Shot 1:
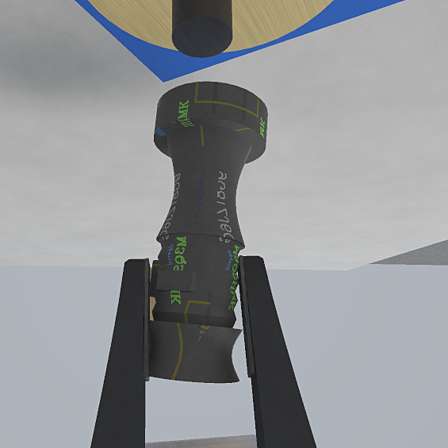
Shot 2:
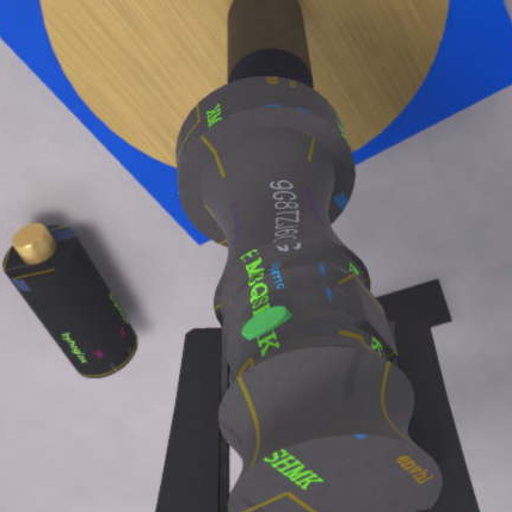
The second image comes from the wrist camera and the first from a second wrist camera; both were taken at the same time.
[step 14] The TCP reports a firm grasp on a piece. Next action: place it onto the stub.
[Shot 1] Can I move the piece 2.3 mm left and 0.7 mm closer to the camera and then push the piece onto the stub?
Not yet. Swing the piece's tail end 5° right, pivoting on its leading end. Then make that move, and slide it straight on.
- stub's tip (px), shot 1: (202, 38)
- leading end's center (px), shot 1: (212, 112)
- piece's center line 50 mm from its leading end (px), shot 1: (193, 322)
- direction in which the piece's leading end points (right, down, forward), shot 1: [0.09, -0.98, 0.20]
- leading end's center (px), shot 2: (261, 152)
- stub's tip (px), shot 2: (270, 88)
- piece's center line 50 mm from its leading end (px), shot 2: (317, 409)
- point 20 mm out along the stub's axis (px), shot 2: (275, 154)
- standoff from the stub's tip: 20.0 mm
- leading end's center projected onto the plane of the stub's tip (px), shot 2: (257, 86)
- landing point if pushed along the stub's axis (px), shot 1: (211, 39)
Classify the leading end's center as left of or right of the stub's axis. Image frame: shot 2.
left
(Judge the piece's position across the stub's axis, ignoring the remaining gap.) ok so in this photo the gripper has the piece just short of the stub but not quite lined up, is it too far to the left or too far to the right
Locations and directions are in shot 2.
too far to the left
